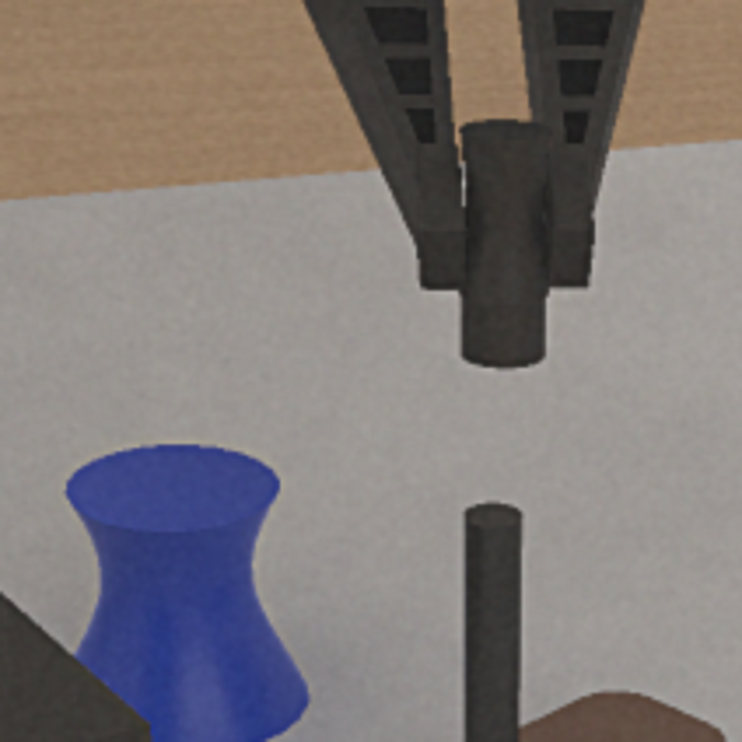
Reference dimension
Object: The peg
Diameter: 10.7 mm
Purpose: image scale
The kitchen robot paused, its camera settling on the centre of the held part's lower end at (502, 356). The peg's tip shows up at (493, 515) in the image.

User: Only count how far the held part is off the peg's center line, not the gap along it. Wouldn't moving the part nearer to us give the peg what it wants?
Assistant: Yes

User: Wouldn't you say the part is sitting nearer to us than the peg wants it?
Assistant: No

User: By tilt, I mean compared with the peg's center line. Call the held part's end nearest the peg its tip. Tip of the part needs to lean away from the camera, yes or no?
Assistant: Yes

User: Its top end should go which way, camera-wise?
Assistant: Toward the camera.
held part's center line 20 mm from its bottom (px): (504, 247)
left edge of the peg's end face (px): (463, 514)
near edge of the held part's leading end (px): (502, 369)
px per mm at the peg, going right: 5.6
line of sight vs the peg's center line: 65.2°
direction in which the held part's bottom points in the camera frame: [-0.04, 0.92, 0.39]
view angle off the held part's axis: 73.3°
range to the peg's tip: 59.4 cm
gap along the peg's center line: 26.1 mm
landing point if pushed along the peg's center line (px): (501, 489)
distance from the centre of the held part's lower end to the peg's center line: 11.4 mm
